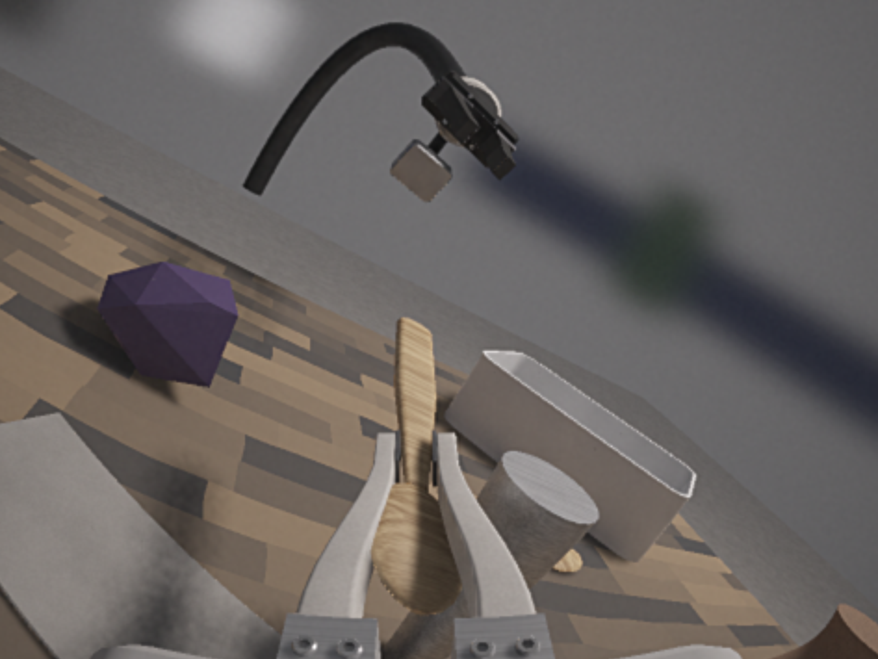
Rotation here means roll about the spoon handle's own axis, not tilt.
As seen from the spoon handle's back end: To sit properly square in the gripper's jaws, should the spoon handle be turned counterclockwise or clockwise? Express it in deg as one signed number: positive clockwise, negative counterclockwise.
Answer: -32
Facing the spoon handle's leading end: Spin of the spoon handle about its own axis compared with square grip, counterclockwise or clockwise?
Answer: counterclockwise
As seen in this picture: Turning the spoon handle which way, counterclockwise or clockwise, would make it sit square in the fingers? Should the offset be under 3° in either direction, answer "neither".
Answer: counterclockwise
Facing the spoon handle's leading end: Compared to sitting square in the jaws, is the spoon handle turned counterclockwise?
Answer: yes
